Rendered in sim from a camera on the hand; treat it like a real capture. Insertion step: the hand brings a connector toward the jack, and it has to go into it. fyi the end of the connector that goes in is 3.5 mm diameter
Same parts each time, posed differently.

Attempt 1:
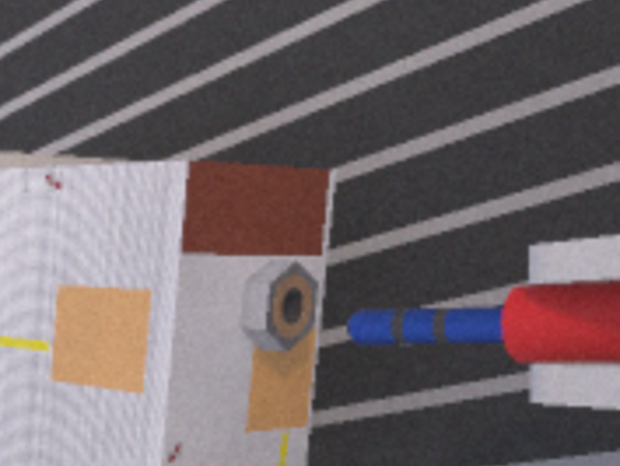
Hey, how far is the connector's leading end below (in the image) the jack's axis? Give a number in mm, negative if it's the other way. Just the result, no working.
1.8
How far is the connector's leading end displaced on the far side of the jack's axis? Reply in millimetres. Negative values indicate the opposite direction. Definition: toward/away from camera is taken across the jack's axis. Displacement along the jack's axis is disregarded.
-0.7
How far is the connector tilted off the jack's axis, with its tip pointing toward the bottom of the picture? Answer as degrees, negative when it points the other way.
6
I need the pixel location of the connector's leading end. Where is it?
[353, 327]

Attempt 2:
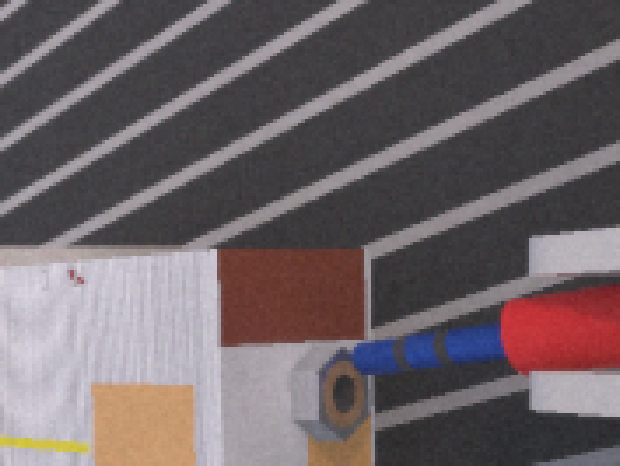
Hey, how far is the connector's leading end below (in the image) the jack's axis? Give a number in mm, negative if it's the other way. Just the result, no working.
-3.6
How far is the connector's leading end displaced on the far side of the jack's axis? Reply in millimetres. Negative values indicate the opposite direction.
1.8
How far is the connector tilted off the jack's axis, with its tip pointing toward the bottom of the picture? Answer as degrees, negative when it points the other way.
8
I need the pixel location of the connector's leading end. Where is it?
[357, 359]

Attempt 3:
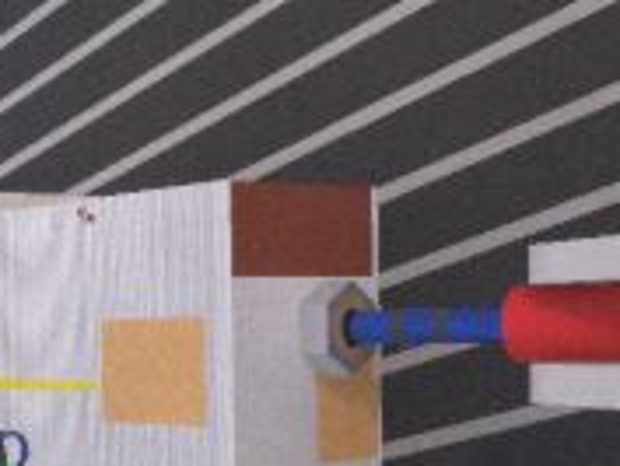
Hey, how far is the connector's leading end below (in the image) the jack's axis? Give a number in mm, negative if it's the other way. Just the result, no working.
0.0
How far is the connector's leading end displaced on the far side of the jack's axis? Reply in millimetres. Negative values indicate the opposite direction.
0.0
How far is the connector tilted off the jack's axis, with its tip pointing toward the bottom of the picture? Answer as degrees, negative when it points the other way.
0
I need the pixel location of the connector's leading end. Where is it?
[353, 327]

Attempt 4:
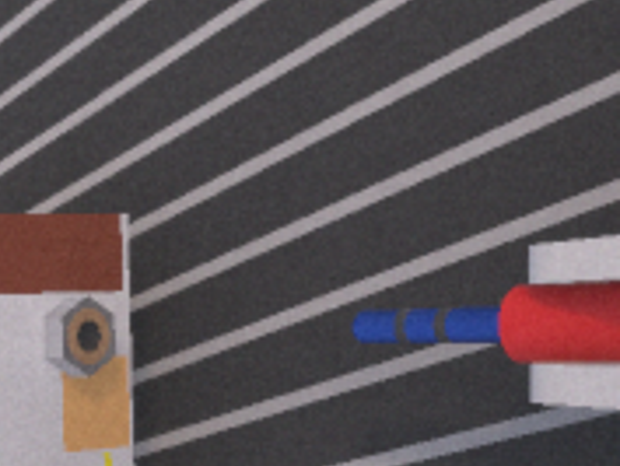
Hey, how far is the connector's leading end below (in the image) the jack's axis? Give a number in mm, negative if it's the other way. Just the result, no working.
-0.4
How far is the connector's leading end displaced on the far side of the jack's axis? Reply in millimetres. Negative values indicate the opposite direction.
9.1
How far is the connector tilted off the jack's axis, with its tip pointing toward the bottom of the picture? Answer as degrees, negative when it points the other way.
0
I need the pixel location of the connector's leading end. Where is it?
[359, 327]

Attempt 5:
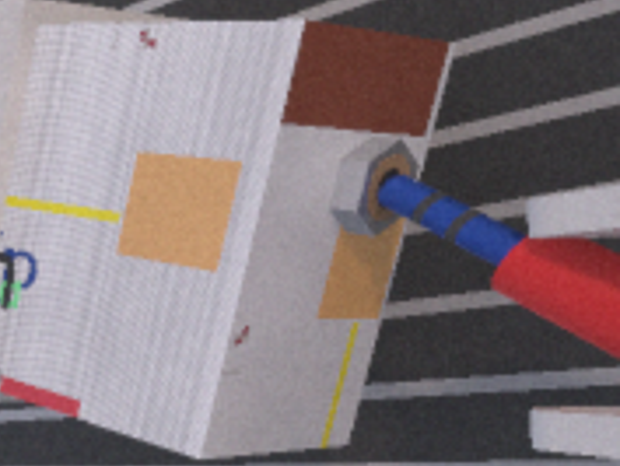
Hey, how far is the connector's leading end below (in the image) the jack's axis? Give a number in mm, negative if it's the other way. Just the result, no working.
-0.1
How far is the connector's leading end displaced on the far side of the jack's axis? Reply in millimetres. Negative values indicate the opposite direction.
-1.3
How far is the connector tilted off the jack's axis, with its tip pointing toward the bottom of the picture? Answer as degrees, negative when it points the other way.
-22
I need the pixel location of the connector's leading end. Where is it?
[388, 187]

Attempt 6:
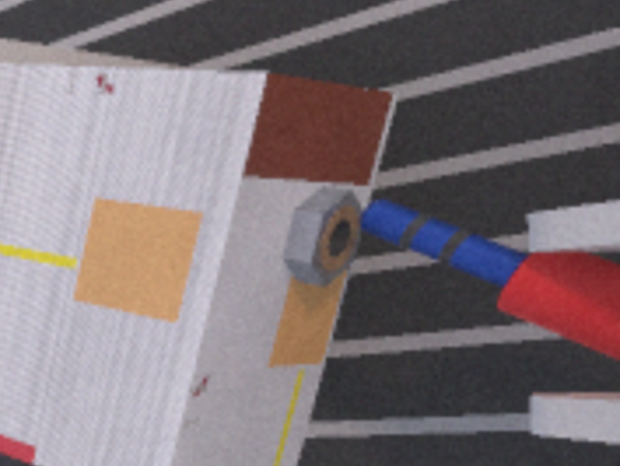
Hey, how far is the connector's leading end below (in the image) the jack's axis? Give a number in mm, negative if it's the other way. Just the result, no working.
-3.0
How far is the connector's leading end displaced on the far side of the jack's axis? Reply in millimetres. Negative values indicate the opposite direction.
0.1
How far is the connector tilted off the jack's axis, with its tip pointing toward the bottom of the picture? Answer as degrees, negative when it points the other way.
-16
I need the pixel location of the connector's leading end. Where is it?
[367, 212]

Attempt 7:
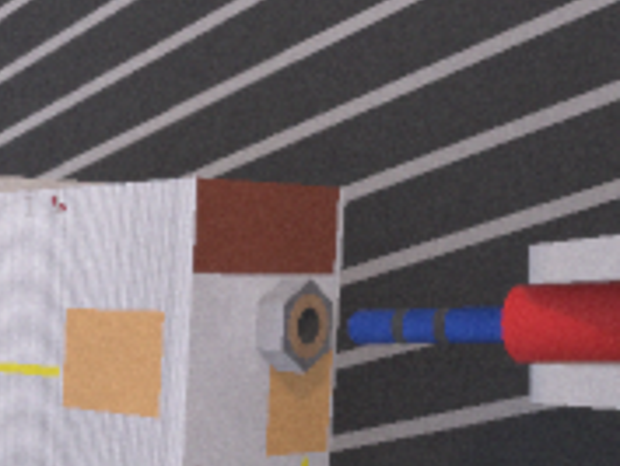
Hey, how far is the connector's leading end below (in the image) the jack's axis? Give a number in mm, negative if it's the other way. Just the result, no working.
0.0
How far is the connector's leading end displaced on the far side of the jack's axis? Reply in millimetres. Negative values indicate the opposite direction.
1.1
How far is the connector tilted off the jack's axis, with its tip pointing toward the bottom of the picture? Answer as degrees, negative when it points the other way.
4
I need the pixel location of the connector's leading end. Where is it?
[353, 327]

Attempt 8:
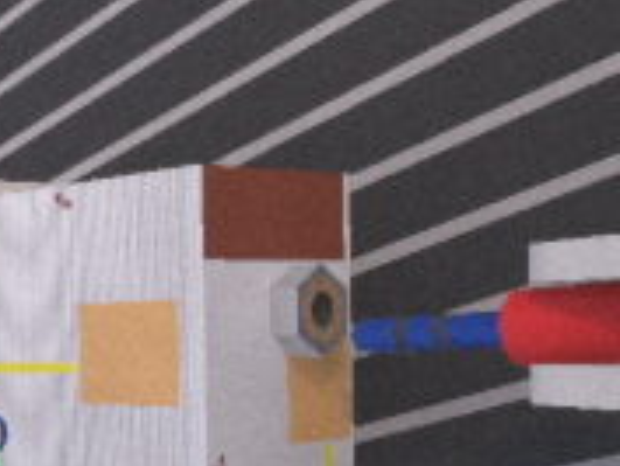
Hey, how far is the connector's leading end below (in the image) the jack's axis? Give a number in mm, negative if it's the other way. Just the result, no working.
2.9
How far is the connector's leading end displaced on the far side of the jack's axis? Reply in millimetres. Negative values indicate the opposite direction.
1.0
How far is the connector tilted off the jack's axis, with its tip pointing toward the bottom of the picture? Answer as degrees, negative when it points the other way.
2
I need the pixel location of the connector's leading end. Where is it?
[358, 336]
